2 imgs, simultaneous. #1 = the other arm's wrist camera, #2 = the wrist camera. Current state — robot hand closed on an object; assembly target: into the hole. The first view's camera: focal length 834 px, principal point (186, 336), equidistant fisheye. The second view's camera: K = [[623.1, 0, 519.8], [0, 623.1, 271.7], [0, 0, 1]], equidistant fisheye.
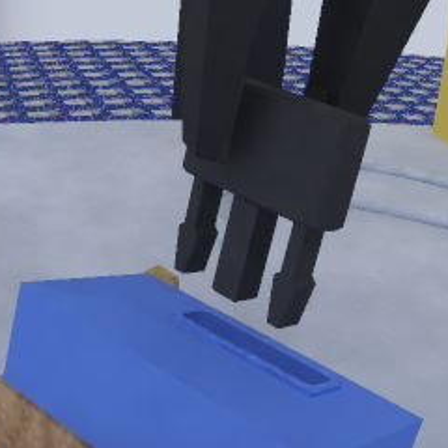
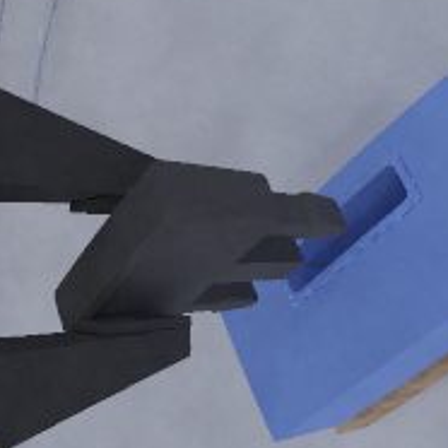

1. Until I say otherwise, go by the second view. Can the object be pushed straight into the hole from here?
Not yet. Tilt the object's rear end 3° toward the top of the picture and 4° to the far side, pivoting on its leading end. Roll it 3° counterclockwise, as seen from its rear end. Move the object 5.5 mm toward the top of the picture and 5.7 mm to the near side. Then push it straight in.
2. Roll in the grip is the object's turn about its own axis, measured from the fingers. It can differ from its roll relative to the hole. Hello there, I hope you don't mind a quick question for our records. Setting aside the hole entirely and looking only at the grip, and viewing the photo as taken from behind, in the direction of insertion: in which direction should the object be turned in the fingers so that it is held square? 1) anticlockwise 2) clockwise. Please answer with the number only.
2
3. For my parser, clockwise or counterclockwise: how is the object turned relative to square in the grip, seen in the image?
counterclockwise
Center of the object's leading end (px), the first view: (233, 294)
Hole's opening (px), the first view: (254, 345)
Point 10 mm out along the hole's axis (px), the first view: (267, 301)
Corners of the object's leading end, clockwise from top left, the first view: (172, 268), (195, 265), (299, 324), (277, 329)
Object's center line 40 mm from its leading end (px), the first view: (280, 109)
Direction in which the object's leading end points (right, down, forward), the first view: [-0.21, 0.89, 0.41]
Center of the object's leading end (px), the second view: (288, 255)
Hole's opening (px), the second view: (339, 232)
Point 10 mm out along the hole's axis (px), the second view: (305, 228)
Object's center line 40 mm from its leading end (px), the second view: (120, 257)
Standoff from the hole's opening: 8.2 mm
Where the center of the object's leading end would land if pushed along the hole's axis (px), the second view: (316, 257)
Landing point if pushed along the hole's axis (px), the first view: (223, 330)
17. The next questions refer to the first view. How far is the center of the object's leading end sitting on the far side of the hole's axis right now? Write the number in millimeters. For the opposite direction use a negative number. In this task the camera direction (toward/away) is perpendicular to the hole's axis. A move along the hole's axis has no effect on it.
3.7
